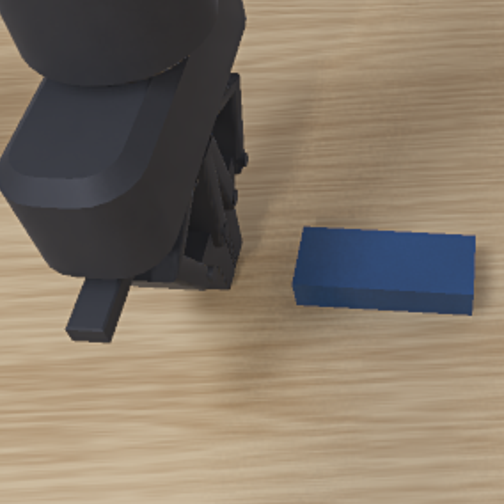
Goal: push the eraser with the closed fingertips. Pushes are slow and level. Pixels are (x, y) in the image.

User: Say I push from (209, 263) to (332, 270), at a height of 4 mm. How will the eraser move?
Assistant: It slides along with almost no turn.
